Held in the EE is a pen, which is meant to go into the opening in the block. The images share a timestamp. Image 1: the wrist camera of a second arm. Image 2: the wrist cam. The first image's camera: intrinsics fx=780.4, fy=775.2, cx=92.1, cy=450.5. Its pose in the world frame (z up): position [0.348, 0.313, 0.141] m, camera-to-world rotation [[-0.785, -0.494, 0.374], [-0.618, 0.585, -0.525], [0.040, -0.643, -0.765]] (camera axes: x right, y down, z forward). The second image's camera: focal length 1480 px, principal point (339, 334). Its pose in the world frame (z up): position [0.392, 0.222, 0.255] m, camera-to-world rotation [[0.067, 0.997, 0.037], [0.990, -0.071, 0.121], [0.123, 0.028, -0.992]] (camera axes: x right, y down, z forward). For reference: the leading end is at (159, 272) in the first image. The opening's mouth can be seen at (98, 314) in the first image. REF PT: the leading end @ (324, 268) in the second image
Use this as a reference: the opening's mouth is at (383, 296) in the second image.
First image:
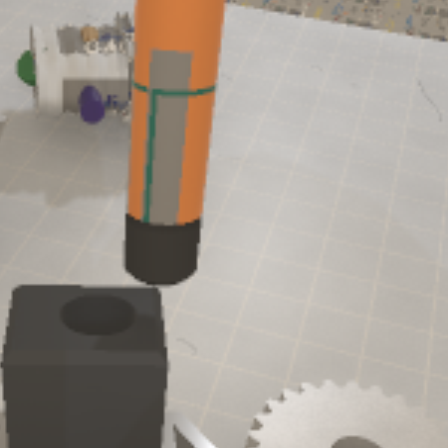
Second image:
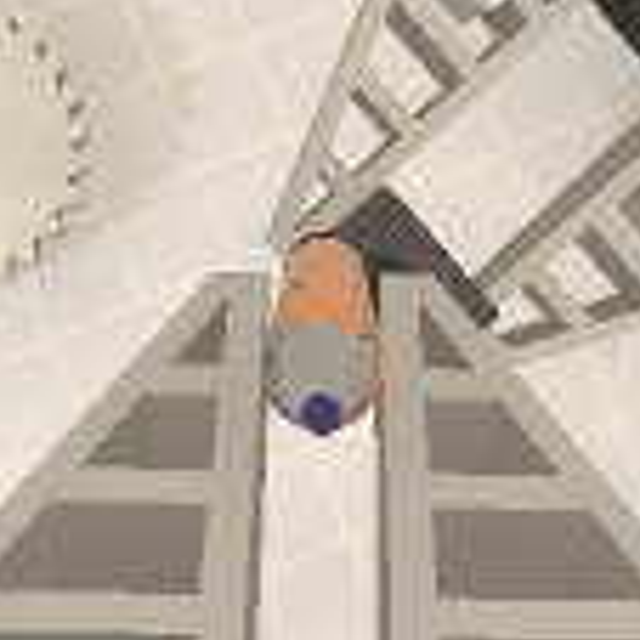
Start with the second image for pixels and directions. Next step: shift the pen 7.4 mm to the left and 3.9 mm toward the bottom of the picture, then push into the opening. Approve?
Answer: Not yet. That move goes the wrong way. Shift the pen 7.4 mm to the right and 3.9 mm toward the bottom of the picture. Then guide it straight in.
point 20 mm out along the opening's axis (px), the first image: (99, 160)
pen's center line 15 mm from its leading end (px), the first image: (168, 154)
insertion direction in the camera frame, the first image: [0.00, 0.75, 0.67]
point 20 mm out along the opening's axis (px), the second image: (396, 318)
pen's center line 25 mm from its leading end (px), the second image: (323, 298)
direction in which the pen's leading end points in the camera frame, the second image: [-0.01, -0.16, 0.99]
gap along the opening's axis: 4.4 mm
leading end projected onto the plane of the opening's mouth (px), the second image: (323, 265)
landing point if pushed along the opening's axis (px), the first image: (157, 302)
